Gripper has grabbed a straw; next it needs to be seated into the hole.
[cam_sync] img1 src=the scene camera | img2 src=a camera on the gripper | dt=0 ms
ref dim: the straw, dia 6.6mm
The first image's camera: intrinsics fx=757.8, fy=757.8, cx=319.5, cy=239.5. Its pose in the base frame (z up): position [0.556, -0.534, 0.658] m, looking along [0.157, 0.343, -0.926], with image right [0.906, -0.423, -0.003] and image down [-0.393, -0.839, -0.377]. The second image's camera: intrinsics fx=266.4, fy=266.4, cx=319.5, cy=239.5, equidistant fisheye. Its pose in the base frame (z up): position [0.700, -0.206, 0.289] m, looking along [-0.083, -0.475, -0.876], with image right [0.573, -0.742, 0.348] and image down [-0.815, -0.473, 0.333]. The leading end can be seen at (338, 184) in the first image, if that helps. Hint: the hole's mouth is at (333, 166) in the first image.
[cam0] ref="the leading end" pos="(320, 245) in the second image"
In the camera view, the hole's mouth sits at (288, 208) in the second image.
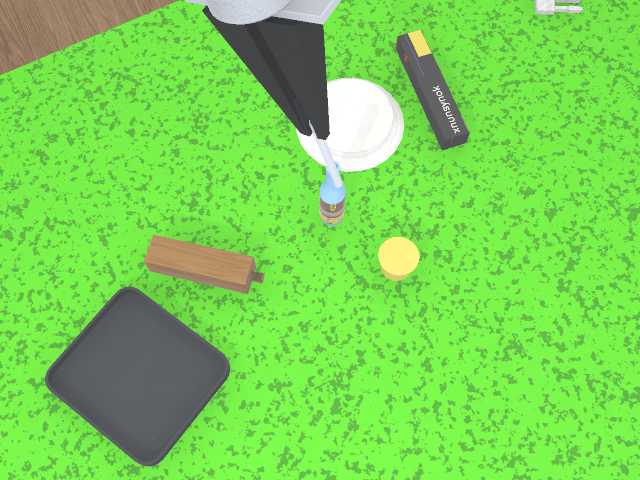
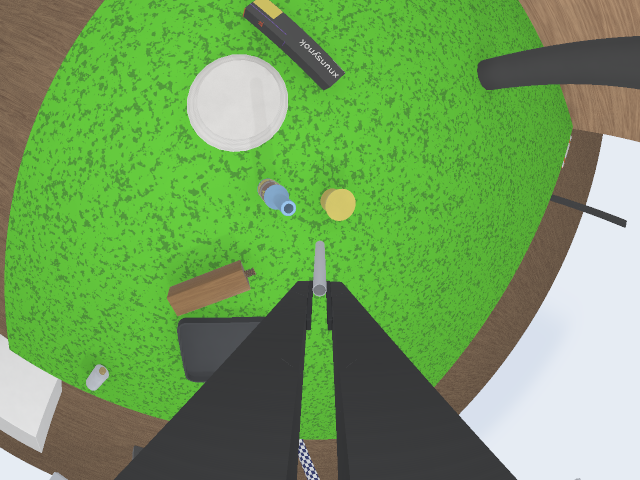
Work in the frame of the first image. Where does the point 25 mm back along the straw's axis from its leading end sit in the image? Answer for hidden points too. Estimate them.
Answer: (330, 163)
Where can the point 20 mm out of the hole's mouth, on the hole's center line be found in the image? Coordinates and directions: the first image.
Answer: (333, 155)
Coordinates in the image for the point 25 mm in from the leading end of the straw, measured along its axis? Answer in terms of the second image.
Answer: (319, 256)
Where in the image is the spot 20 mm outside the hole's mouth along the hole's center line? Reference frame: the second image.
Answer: (295, 215)
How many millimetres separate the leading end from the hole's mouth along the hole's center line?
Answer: 24.2 mm
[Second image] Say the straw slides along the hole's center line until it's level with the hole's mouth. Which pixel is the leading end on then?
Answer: (309, 234)
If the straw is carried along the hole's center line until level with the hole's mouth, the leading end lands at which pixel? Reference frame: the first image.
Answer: (338, 197)
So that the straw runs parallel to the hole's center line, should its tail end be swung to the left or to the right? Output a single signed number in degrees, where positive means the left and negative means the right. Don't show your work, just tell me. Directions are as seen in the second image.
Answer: -20
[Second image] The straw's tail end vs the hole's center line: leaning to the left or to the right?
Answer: left
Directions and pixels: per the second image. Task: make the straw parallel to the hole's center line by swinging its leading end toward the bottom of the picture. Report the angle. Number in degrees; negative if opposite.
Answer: -5
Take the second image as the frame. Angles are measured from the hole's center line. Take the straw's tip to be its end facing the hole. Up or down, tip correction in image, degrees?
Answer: Up 5°
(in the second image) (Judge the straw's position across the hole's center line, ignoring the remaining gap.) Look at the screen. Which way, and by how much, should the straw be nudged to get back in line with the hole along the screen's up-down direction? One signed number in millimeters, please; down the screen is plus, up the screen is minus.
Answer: -23.0 mm
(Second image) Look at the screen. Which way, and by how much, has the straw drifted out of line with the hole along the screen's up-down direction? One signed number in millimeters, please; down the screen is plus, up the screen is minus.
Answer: +23.0 mm
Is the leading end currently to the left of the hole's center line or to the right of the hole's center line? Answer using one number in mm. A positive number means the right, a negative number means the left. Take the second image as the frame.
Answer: 16.4
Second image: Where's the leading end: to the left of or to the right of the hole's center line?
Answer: right
